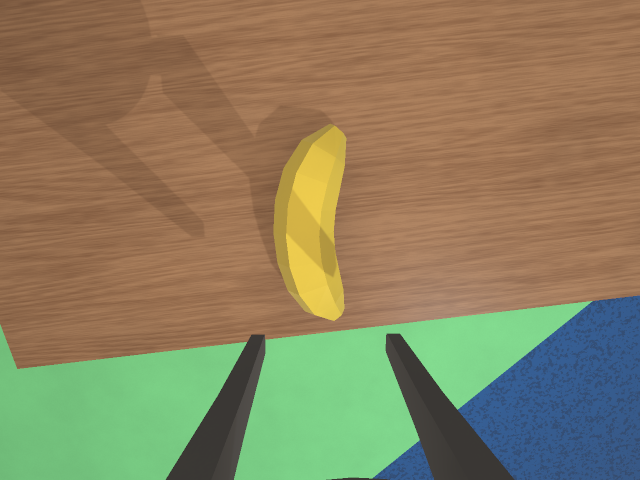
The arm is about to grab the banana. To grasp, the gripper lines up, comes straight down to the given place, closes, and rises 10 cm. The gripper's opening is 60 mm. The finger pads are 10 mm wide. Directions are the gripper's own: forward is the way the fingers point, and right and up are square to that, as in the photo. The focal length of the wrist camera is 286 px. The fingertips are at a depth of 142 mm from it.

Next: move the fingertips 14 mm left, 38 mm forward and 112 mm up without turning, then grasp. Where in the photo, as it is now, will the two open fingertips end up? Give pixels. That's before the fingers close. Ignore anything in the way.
[243, 117] and [354, 118]

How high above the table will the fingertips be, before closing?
16 mm

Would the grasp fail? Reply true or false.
true

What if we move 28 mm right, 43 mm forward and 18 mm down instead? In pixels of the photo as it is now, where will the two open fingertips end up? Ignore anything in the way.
[320, 329] and [410, 329]

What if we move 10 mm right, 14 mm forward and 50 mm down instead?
[289, 407] and [392, 406]

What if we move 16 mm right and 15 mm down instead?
[298, 369] and [416, 367]

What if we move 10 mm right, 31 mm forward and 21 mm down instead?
[291, 344] and [387, 343]
